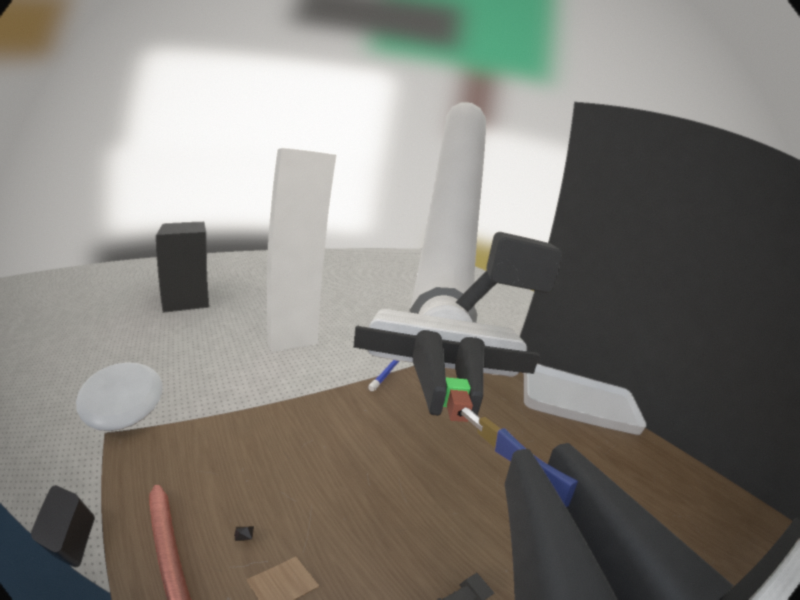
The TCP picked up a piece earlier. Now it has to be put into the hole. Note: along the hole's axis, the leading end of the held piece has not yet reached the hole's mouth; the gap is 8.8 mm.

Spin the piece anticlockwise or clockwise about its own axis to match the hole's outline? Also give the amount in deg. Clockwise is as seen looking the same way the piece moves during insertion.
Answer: Hard to tell from this view: somewhere between 37 degrees clockwise and 2 degrees clockwise. A closer look or another angle would help.

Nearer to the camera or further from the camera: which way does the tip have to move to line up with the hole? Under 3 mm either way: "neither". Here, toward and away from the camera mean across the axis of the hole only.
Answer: Further

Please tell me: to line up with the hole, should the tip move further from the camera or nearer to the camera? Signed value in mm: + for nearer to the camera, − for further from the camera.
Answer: -6.5

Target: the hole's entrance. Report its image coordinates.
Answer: (461, 413)

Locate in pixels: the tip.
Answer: (464, 411)

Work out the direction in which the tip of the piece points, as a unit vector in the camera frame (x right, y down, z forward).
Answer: [-0.32, -0.11, 0.94]

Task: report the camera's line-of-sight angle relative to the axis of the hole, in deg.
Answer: 35 degrees

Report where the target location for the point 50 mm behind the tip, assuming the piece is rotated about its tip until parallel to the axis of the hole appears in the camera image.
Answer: (493, 501)

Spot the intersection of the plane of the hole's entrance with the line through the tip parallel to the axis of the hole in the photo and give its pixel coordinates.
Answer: (461, 400)

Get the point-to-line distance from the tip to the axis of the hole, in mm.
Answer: 6.8 mm
